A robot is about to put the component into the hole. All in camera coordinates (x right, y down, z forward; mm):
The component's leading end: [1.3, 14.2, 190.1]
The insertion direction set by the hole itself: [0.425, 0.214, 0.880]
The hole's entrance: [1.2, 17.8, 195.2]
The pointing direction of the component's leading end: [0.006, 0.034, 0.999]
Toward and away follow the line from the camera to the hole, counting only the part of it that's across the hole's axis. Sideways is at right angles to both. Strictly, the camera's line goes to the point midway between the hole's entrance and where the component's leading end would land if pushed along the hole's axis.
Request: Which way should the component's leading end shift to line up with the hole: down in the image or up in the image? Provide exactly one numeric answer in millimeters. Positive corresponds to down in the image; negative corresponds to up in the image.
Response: 3.1
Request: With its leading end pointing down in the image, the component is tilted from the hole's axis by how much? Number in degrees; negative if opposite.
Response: -2.6
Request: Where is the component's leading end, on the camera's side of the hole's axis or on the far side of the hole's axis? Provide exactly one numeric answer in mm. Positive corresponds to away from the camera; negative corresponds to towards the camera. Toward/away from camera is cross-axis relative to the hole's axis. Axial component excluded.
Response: -1.6
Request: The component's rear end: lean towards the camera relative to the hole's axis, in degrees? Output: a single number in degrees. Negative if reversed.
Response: 27.1
